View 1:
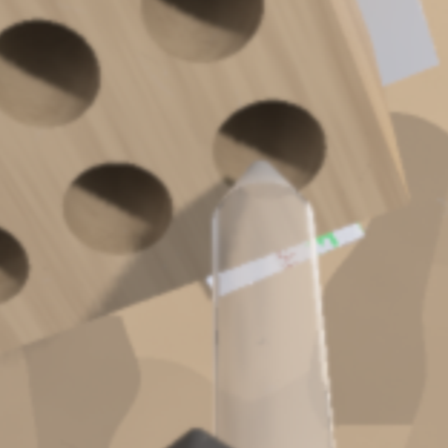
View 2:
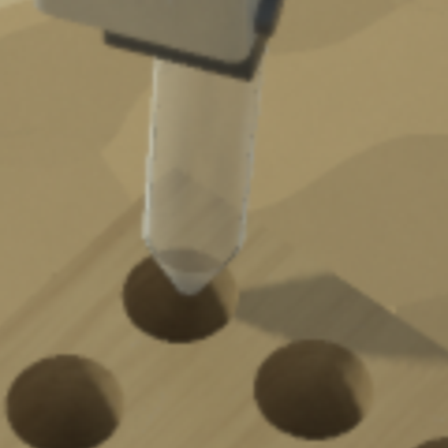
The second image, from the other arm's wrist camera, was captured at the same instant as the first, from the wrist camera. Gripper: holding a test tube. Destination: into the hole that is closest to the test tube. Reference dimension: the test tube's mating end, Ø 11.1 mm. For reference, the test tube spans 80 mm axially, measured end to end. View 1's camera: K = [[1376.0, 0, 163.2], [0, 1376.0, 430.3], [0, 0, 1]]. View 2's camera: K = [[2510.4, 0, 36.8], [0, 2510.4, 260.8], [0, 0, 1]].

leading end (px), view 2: (188, 284)
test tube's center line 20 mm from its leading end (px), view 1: (265, 281)
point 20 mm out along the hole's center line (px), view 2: (179, 189)
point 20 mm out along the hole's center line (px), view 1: (280, 250)
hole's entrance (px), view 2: (180, 295)
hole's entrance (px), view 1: (269, 150)
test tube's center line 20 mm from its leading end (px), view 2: (198, 176)
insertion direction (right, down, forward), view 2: [0.05, 0.58, 0.81]
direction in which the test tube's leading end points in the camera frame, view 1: [0.02, -0.72, 0.70]
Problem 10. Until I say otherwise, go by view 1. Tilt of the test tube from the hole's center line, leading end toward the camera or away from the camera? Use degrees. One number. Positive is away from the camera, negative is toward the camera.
-3
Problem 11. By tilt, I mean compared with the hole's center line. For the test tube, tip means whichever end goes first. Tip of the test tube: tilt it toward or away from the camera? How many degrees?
Away, 3°
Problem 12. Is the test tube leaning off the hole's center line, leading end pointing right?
yes
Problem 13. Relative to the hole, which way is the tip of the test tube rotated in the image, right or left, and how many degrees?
Right, 2 degrees
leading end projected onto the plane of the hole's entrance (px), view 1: (258, 155)
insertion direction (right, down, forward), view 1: [0.00, -0.68, 0.73]
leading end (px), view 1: (260, 170)
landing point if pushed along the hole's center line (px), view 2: (189, 301)
